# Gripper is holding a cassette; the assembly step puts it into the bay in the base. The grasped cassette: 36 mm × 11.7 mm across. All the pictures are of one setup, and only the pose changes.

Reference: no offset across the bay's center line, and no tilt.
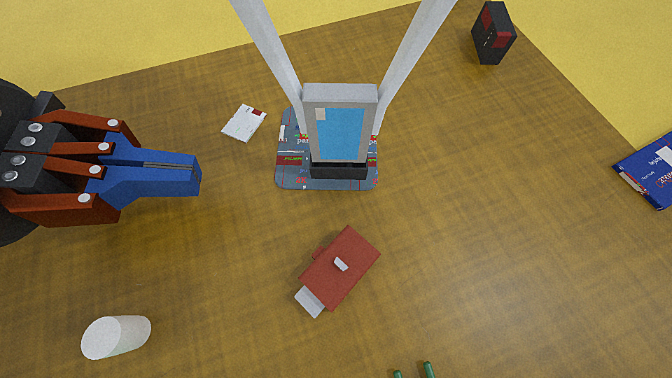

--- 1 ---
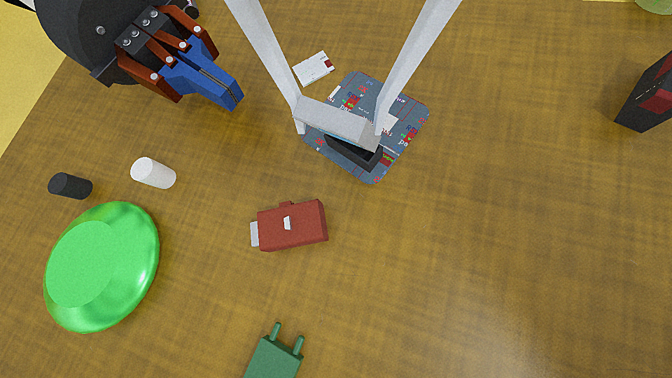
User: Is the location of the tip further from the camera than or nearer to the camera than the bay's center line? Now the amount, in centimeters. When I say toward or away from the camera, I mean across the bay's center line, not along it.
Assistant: Further, 0.10 cm

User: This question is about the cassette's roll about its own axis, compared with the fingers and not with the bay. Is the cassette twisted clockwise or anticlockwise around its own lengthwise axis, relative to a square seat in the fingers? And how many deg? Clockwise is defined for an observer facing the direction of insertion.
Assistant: Clockwise, 22°
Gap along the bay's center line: 0.43 cm

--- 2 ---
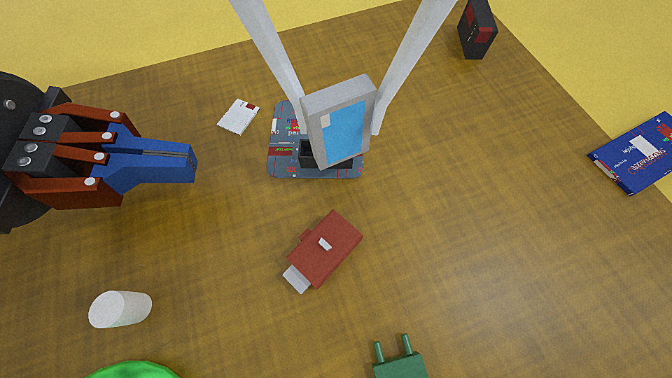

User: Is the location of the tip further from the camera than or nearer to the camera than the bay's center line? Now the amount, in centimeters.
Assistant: Nearer, 1.28 cm

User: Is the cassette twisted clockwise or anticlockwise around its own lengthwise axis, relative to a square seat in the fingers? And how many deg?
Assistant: Anticlockwise, 25°
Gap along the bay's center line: 1.19 cm

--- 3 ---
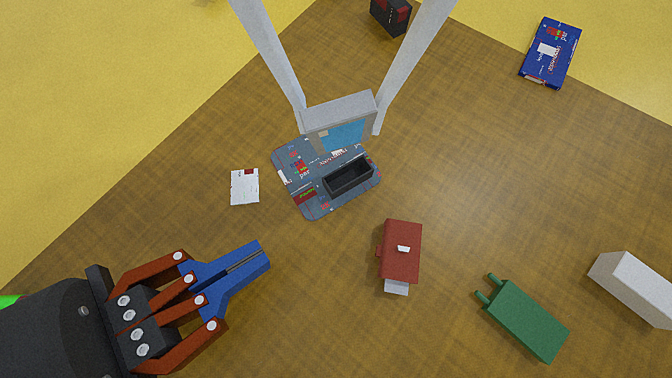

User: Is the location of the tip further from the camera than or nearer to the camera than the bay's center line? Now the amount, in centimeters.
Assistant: Further, 0.93 cm

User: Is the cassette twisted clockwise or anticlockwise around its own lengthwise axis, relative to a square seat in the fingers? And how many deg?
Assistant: Anticlockwise, 18°
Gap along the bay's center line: 3.70 cm

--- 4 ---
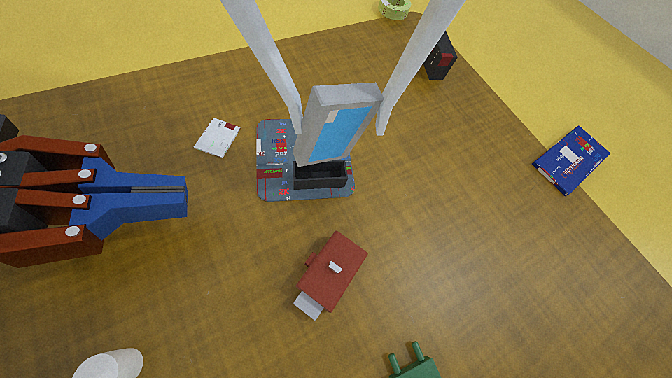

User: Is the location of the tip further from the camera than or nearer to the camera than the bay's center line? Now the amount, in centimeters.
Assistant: Nearer, 0.06 cm

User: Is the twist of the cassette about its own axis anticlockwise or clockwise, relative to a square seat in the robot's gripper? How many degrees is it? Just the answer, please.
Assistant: Anticlockwise, 23°
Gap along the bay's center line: 2.09 cm

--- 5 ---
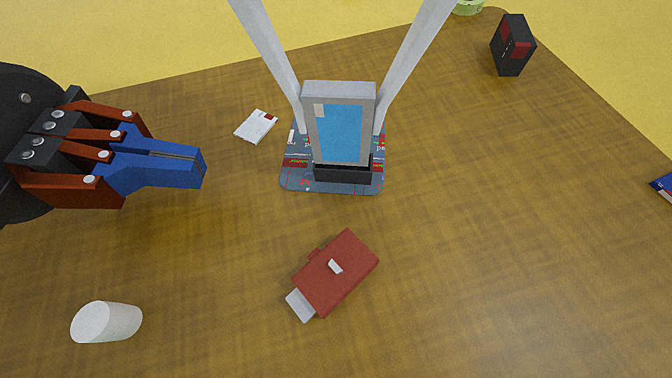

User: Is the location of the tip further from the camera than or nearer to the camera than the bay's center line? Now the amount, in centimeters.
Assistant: Further, 0.04 cm

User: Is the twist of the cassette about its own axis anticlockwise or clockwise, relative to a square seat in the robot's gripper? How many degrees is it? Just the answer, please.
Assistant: Clockwise, 5°
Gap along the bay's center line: 0.27 cm

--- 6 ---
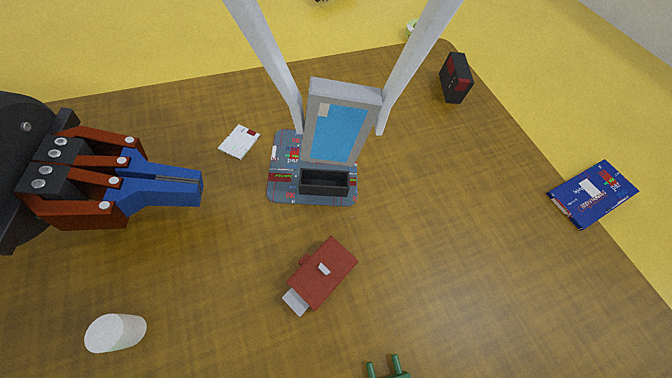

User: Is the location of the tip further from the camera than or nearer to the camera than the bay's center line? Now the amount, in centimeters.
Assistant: Nearer, 0.34 cm

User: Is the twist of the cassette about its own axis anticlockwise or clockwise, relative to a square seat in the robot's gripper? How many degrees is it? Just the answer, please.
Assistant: 0°
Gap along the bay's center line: 3.61 cm
